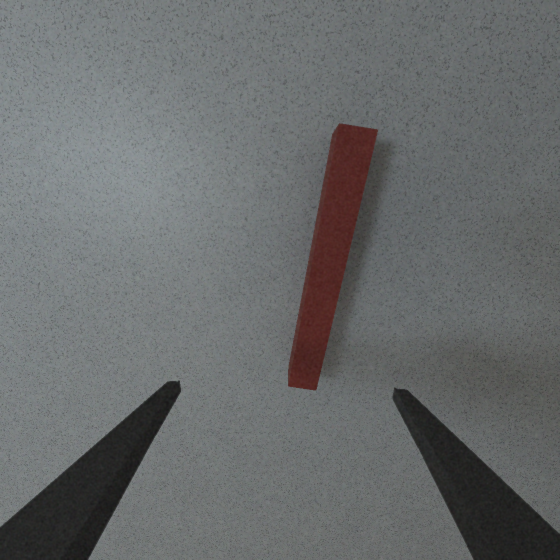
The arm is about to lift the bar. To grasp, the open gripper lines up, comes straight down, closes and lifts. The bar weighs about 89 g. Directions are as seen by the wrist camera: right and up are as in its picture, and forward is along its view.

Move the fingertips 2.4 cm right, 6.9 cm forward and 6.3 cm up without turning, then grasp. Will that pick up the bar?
Yes
